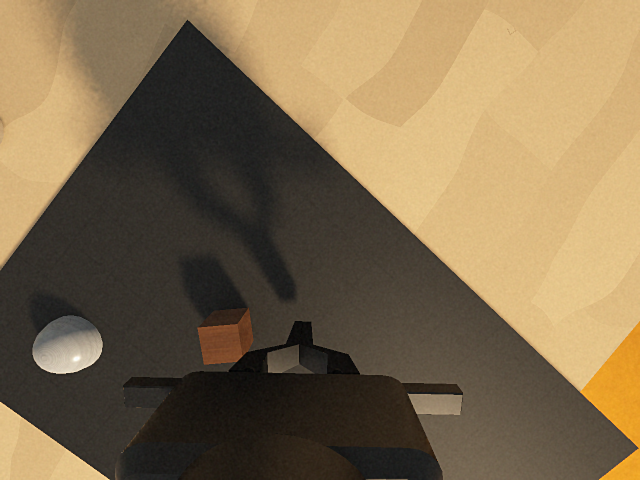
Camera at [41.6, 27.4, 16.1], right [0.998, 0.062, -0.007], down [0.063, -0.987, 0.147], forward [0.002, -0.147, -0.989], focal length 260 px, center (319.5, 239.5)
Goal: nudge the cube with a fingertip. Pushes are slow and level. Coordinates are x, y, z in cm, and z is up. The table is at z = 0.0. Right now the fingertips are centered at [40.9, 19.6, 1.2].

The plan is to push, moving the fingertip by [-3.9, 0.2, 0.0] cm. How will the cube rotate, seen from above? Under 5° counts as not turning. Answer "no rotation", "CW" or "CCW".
CCW
